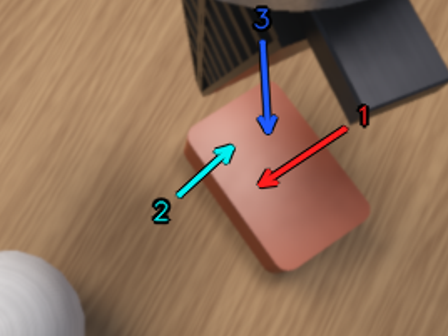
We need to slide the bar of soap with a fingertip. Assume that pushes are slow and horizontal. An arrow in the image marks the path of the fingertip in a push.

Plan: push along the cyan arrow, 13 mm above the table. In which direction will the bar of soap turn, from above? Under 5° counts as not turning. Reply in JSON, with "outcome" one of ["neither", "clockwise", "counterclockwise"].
{"outcome": "clockwise"}
